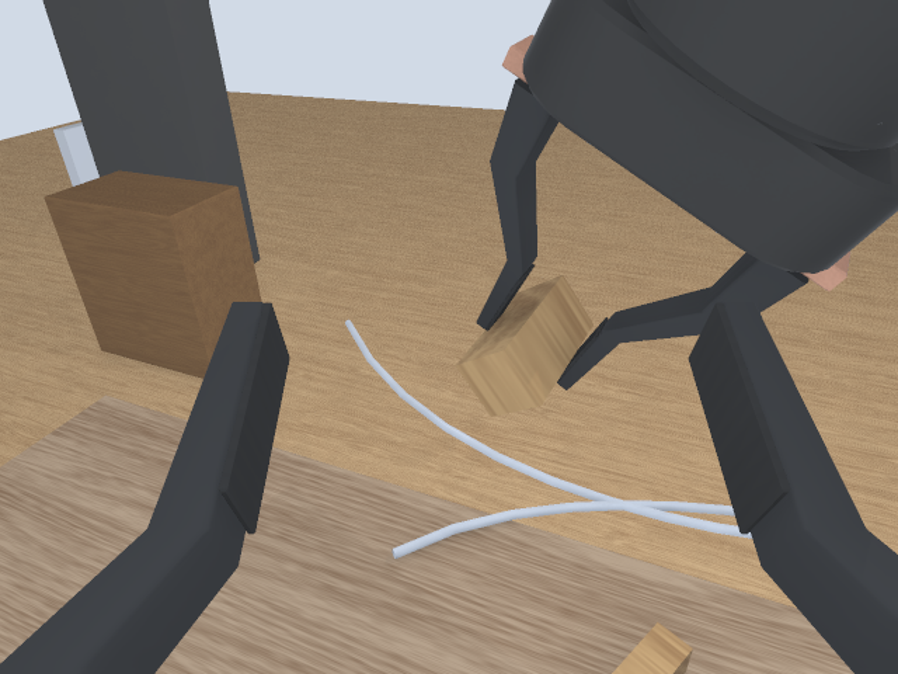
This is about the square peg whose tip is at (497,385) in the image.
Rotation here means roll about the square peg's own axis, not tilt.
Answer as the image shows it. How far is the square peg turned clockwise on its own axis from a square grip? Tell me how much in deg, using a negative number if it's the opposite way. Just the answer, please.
+26.8
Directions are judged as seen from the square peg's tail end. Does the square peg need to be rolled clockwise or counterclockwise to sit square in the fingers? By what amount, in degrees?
clockwise, 26.8 degrees
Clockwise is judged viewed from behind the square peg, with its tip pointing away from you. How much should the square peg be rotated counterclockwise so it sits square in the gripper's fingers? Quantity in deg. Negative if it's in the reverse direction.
-26.8
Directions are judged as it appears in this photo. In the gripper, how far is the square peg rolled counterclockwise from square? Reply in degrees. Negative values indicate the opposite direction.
-26.8
